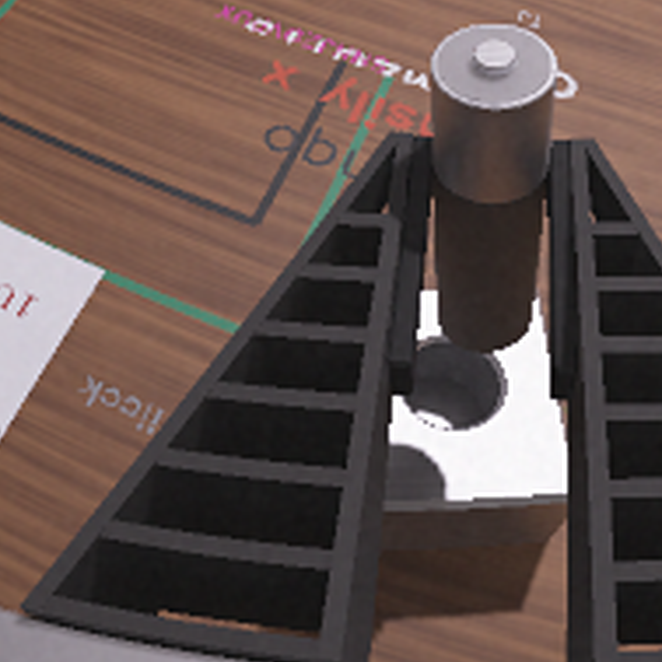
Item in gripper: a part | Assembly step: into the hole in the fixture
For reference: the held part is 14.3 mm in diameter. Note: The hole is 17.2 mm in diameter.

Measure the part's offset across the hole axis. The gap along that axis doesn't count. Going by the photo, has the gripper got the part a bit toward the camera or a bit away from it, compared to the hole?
A bit toward the camera, 2.2 mm.

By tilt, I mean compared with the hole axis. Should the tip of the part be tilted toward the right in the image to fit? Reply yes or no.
no

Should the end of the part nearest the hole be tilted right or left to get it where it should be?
left

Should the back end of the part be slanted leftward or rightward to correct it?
It should be slanted rightward.

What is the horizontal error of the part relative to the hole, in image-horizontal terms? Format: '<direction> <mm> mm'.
right 1.0 mm
